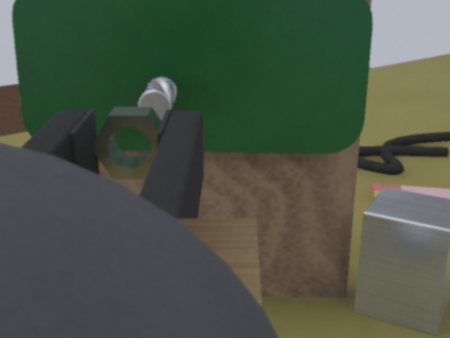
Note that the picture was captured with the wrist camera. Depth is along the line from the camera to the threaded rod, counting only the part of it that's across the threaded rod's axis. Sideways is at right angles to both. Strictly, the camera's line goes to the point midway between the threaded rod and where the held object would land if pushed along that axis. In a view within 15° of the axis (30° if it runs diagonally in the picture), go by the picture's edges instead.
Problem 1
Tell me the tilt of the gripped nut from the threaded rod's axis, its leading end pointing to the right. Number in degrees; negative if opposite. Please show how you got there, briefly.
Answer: Leading end at (135, 137)
10 mm back along its center line: (128, 150)
If it were straight, that would be at (128, 150)
The difference has a component of 0.0 px to the left
At about 4.29 px/mm, that's 0.0 / 4.29 = 0.0 mm
Its tail end leans asin(0.0 / 10) = 0° that way
=> 0

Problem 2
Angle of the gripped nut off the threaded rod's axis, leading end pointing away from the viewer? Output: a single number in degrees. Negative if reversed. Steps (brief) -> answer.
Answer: If it were straight, the gripped nut would be seen about 20° from end-on
It's seen about 20° from end-on
Its tail end leans 20 - 20 = 0°
=> 0

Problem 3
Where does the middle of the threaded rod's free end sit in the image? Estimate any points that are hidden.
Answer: (154, 106)

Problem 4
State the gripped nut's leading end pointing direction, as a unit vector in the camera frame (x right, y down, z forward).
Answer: [0.00, -0.32, 0.95]

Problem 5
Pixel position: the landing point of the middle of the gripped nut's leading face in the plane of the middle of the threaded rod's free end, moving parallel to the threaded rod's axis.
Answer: (151, 106)

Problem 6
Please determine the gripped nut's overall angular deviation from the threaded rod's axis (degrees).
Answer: 0

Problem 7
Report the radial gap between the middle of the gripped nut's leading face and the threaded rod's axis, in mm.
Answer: 0.9
